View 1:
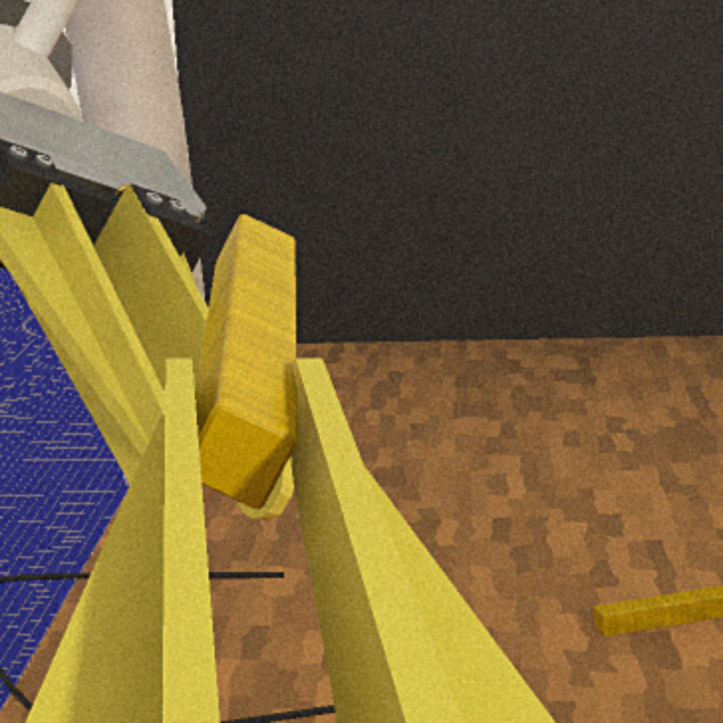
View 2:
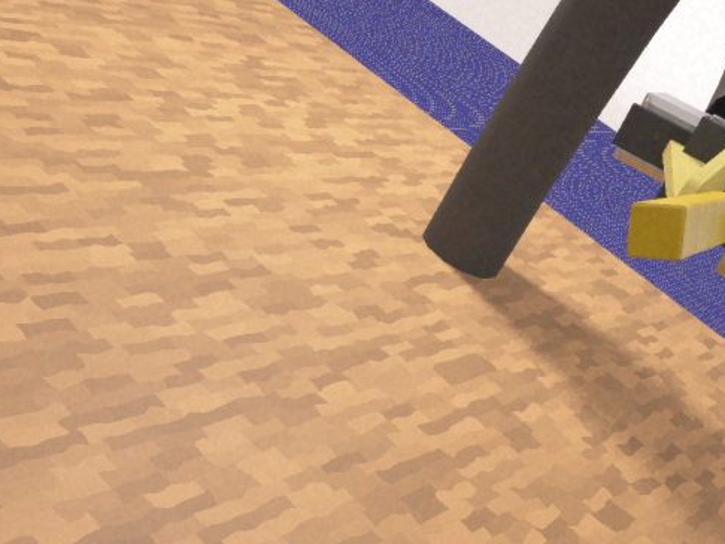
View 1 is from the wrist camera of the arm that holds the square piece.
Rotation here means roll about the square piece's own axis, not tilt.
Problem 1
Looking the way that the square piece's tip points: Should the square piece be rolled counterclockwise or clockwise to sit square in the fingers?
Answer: counterclockwise
